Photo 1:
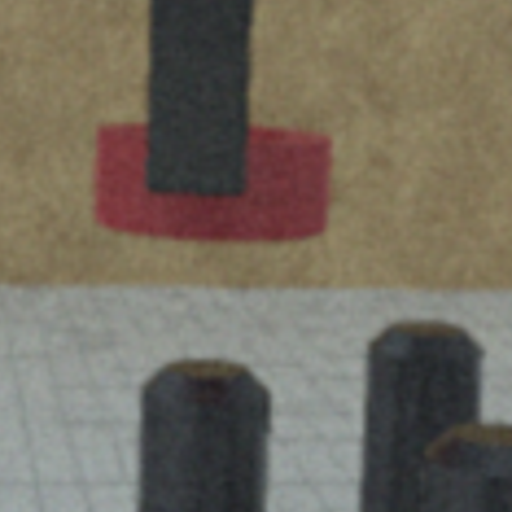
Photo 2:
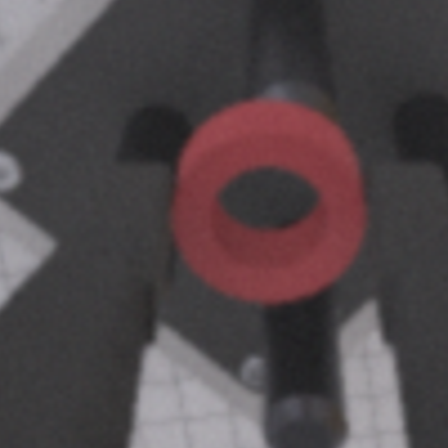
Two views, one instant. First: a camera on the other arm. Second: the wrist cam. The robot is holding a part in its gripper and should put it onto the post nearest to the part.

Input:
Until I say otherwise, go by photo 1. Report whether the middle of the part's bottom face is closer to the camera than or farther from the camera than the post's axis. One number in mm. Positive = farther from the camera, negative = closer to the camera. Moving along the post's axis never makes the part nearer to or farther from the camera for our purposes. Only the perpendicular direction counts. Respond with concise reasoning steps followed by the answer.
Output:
Photo 1: leading end at [210, 226], post at [206, 367]
Photo 2: leading end at [268, 182], post at [292, 133]
Let g be the gap along the axis, d the offset away from photo 1's camera, and s the offset to the right in photo 1
s ≈ -0.1 mm
In photo 1 it looks 12.1 mm out along the axis: 0.98 g + 0.2 d = 12.1
In photo 2 it looks -2.9 mm across the axis (right is positive): 1.0 d - 0.03 s = -2.9
Solving: g = 12.9 mm, d = -2.9 mm
Answer: -2.9
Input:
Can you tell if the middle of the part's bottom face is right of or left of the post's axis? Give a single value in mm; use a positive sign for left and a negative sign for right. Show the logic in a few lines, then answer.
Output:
Leading end at [210, 226], post at [206, 367]
Gap along the axis ≈ 12.9 mm
Pushed straight on, it lands at [205, 374]
Its miss has a component of 1.1 px left
Scale that way ≈ 11.43 px/mm
Offset = 1.1 / 11.43 = 0.1 mm
Answer: 0.1
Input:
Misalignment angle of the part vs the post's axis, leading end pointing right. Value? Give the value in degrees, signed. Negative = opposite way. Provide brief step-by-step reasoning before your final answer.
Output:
Leading end at [210, 226]
10 mm back along its center line: [215, 108]
If it were straight, that would be at [214, 107]
The difference has a component of 1.4 px right
At about 11.87 px/mm, that's 1.4 / 11.87 = 0.1 mm
Its back end leans asin(0.1 / 10) = 1° that way, so its leading end points left
Answer: -1
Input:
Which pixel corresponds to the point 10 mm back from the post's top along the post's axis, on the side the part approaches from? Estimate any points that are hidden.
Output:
[210, 254]
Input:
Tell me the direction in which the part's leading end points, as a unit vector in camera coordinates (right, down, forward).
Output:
[-0.04, 0.97, 0.24]
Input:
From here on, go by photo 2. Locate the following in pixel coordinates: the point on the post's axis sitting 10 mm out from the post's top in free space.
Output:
[294, 171]
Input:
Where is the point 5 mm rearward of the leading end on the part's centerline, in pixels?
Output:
[268, 205]
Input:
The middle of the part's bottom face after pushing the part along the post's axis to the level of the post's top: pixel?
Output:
[268, 133]
